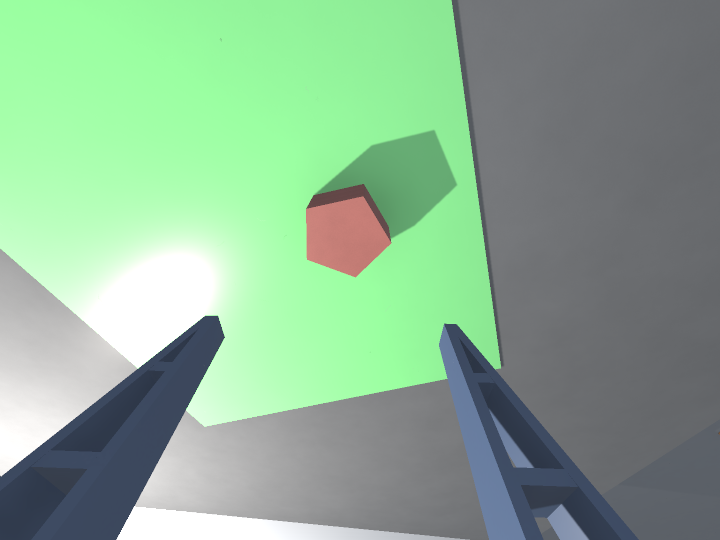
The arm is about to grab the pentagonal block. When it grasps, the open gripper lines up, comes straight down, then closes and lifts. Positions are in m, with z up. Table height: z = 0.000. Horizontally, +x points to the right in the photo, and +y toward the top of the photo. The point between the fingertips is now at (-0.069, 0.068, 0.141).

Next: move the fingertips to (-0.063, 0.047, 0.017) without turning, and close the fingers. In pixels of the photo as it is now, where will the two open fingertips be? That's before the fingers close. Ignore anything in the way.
(306, 235) and (408, 239)

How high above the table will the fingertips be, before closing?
0.017 m

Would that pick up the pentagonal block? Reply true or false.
true
